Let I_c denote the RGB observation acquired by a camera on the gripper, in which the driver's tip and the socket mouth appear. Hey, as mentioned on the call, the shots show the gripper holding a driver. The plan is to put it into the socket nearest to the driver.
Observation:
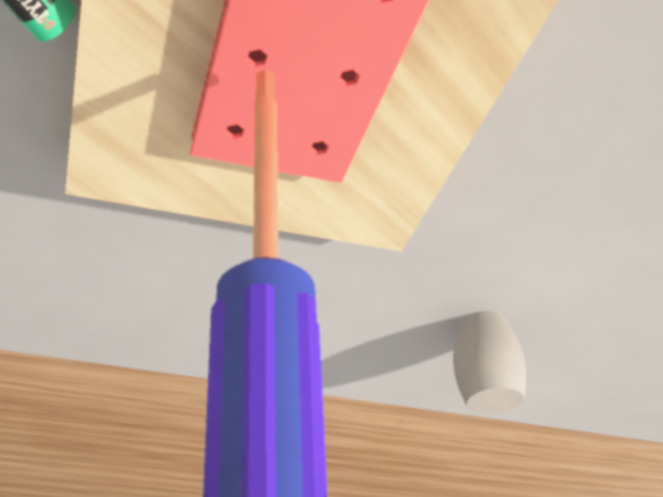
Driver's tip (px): (265, 77)
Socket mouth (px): (257, 58)
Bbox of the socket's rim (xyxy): [246, 49, 267, 66]
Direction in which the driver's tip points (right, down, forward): [0.00, -0.84, 0.55]
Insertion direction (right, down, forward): [0.00, -0.84, 0.55]
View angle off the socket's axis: 38°
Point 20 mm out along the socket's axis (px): (256, 109)
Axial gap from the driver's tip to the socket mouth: 8.1 mm
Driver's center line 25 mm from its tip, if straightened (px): (265, 145)
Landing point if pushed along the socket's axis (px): (265, 57)

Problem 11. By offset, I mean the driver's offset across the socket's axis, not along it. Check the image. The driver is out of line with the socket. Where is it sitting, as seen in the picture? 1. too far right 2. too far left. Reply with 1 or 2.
1

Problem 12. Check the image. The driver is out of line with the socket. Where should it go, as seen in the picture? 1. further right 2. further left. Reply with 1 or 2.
2

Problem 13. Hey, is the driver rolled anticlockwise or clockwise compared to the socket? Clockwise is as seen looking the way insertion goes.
Anticlockwise

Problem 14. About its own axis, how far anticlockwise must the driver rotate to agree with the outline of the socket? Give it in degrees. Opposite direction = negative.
-15
